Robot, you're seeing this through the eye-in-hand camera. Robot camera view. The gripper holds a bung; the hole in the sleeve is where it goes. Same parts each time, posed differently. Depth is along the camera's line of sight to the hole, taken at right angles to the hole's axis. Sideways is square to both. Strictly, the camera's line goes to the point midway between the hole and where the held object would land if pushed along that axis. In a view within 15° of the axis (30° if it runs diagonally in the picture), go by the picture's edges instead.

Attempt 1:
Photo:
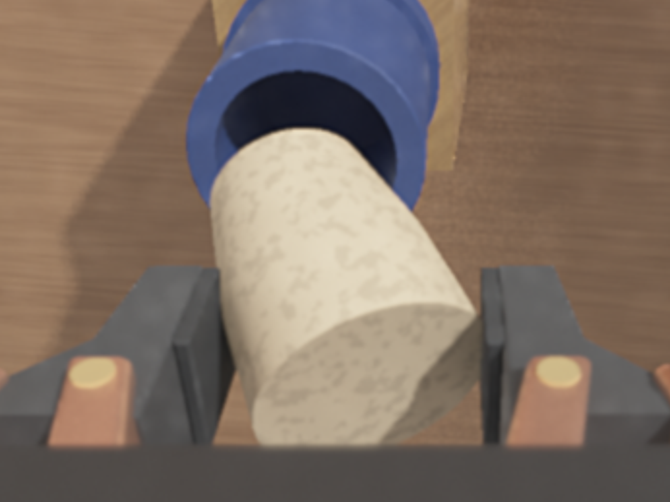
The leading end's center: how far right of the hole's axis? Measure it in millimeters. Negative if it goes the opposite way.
-0.9
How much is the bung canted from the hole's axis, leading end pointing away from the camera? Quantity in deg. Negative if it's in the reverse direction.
-9
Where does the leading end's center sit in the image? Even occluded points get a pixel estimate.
(289, 193)
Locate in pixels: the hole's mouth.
(306, 159)
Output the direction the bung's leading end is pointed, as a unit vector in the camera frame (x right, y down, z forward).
[-0.39, -0.73, 0.56]

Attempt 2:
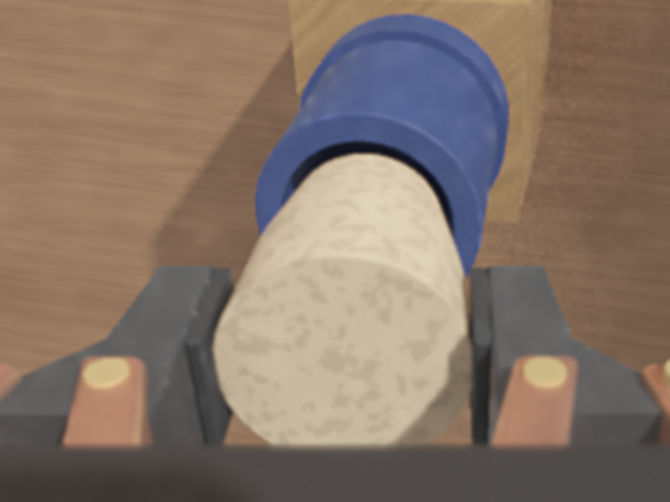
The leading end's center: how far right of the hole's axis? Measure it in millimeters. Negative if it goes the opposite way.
0.1
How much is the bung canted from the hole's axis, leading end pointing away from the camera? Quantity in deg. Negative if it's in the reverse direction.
2
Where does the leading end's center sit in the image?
(367, 224)
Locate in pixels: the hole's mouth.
(367, 223)
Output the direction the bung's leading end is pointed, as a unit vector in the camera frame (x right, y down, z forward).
[0.00, -0.56, 0.83]

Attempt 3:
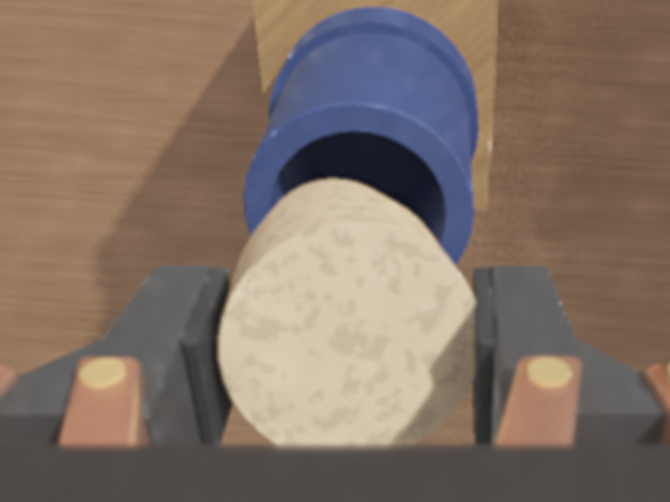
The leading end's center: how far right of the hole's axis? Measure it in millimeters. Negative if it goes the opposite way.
-2.9
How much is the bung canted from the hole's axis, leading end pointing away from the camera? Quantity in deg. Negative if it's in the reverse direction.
13
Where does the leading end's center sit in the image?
(334, 251)
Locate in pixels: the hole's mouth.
(358, 213)
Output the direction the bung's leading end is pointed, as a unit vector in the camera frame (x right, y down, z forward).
[-0.18, -0.38, 0.91]

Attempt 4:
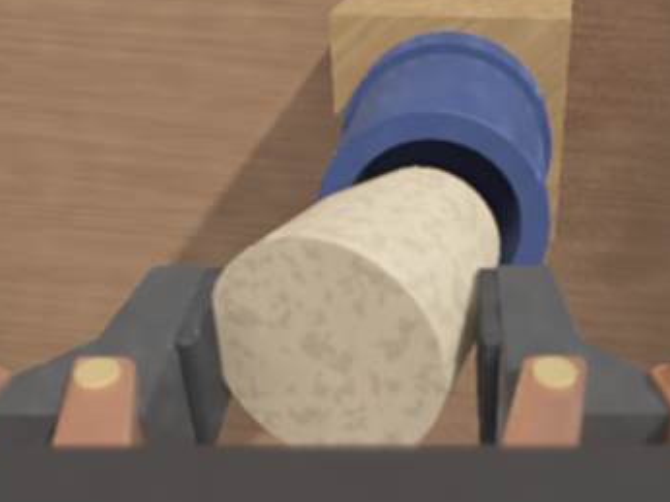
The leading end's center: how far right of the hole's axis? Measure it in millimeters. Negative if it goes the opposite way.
-0.5
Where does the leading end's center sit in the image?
(426, 240)
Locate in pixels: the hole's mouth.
(432, 225)
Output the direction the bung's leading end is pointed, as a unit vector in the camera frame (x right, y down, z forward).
[0.33, -0.45, 0.83]

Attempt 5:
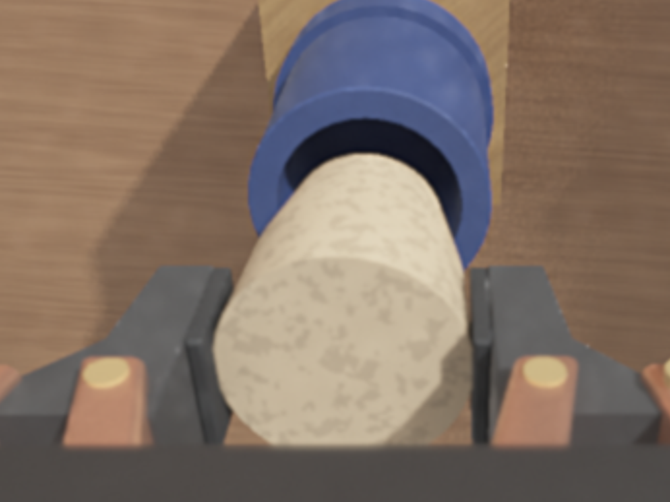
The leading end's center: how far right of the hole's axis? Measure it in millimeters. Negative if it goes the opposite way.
0.0
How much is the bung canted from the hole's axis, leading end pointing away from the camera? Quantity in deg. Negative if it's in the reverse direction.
0
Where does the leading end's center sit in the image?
(367, 224)
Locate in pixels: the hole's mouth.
(370, 206)
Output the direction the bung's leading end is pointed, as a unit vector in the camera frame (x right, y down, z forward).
[0.00, -0.56, 0.83]

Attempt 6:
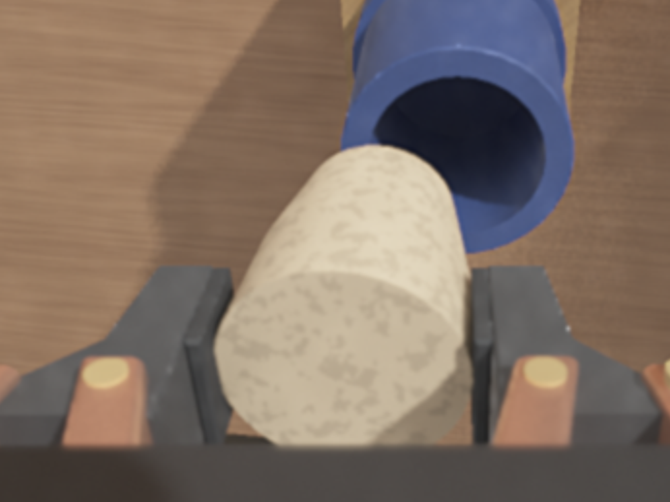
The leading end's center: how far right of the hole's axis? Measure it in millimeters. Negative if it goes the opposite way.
-12.2
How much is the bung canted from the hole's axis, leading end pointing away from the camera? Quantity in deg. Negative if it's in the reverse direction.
0
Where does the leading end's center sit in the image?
(378, 214)
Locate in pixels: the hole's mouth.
(457, 159)
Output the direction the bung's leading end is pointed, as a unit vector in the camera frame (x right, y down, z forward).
[0.06, -0.62, 0.78]

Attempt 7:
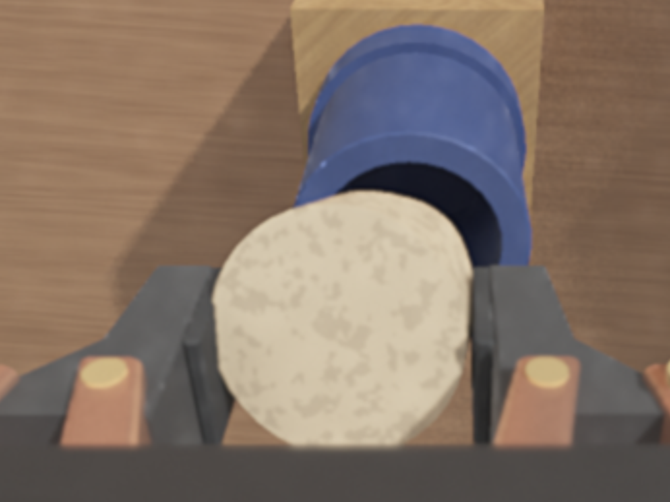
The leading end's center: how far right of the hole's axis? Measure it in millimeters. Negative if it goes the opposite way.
-2.1
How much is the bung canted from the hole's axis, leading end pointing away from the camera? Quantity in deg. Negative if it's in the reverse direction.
18
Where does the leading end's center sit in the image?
(395, 270)
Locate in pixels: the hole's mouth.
(410, 246)
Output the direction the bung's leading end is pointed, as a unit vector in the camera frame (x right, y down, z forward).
[0.14, -0.26, 0.96]
